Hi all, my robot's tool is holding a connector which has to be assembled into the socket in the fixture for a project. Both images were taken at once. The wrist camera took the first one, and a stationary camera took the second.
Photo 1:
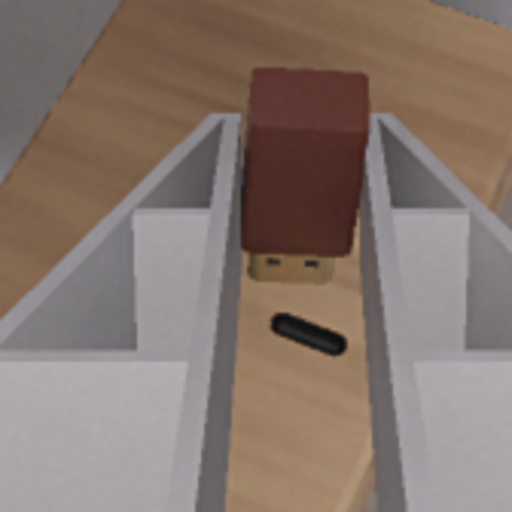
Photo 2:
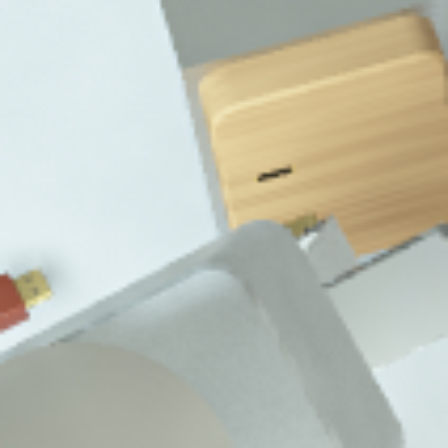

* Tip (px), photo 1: [289, 274]
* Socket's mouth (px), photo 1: [308, 334]
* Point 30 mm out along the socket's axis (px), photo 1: [311, 164]
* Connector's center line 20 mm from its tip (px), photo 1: [306, 131]
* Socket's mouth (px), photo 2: [275, 174]
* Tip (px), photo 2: [297, 219]
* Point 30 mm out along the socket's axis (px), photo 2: [314, 297]
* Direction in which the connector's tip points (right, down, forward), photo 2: [-0.29, -0.89, 0.34]
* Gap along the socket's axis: 12.6 mm
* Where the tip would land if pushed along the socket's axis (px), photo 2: [281, 168]
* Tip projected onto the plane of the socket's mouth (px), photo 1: [289, 340]

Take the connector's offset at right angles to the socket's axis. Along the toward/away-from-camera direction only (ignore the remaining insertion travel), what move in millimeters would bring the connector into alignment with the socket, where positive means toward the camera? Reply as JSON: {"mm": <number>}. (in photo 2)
{"mm": -1.4}

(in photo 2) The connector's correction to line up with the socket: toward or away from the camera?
Away

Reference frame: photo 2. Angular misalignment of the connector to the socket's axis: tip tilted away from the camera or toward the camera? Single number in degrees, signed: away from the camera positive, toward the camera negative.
-8.4

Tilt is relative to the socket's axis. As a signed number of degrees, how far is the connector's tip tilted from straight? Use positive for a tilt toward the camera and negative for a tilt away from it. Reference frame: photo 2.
+8.4°

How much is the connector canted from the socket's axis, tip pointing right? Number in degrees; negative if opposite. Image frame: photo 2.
1.4

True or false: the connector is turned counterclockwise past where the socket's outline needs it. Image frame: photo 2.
True

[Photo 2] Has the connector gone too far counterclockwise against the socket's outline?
Yes

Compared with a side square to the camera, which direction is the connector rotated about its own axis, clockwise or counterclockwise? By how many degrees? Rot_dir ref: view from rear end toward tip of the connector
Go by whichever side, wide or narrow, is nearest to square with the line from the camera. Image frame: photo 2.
Hard to tell from this view: somewhere between 19.0 degrees clockwise and 30.0 degrees counterclockwise. A closer look or another angle would help.

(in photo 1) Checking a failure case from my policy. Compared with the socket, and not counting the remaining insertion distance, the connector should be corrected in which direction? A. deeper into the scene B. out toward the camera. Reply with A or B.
A

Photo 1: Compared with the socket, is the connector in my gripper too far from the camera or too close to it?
It's too close to the camera.
